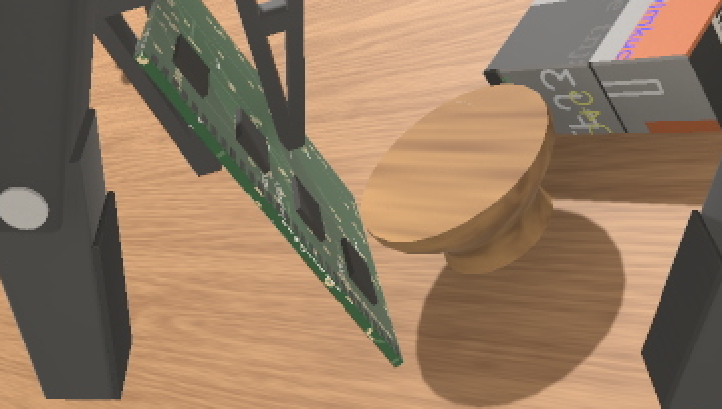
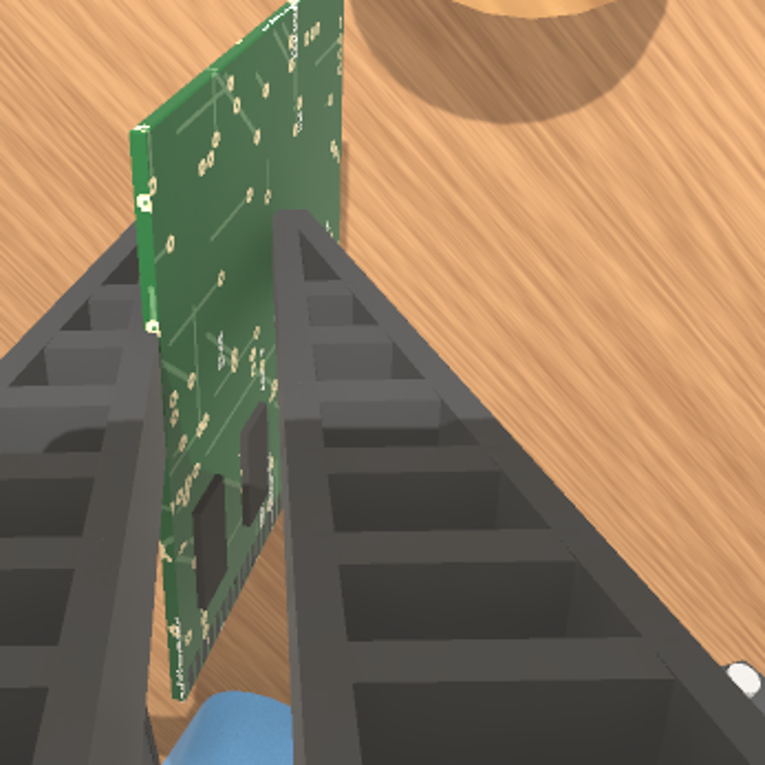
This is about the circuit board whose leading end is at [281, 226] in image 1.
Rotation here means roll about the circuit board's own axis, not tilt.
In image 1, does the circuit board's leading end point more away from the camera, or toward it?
toward

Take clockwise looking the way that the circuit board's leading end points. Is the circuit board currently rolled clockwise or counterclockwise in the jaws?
clockwise

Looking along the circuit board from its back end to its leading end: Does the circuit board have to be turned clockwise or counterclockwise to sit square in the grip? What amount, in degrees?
counterclockwise, 21°

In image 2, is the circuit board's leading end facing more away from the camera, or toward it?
away
